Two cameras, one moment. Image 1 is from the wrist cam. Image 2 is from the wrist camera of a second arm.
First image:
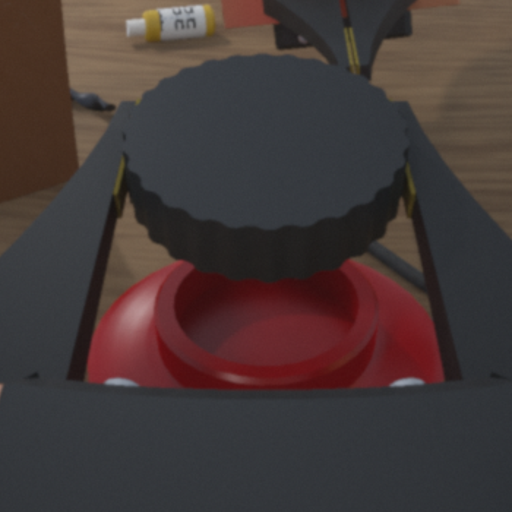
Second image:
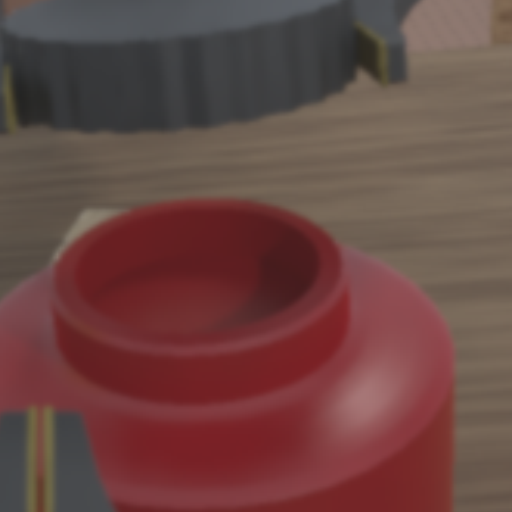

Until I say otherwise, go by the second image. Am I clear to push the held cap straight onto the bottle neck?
No. Swing the held cap's upper end 9.3° nearer to the camera, pivoting on its leading end. Then push it straight on.
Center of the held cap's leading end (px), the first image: [265, 180]
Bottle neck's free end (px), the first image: [266, 300]
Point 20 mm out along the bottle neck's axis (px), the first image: [266, 232]
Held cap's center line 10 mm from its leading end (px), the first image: [265, 142]
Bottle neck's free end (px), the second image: [195, 265]
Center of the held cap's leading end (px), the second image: [182, 85]
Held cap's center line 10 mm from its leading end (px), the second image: [176, 25]
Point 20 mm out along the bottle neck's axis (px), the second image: [187, 161]
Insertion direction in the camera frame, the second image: [0.12, 0.90, 0.41]
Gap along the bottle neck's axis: 0.0338 m
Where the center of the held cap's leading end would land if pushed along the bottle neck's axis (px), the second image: [196, 264]
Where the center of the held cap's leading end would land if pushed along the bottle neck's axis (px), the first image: [265, 300]
